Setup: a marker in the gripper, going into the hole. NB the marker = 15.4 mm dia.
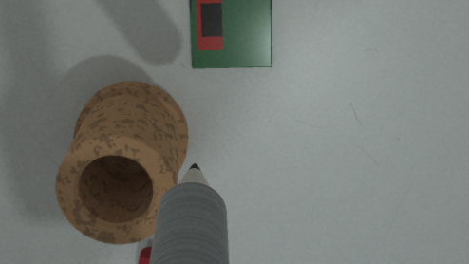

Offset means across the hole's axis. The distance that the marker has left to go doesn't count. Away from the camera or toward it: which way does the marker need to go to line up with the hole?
away

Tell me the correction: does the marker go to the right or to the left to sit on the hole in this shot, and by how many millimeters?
To the left, 19.9 millimeters

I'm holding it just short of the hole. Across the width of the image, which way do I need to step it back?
To the left.

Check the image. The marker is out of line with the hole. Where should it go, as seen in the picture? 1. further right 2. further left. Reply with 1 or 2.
2
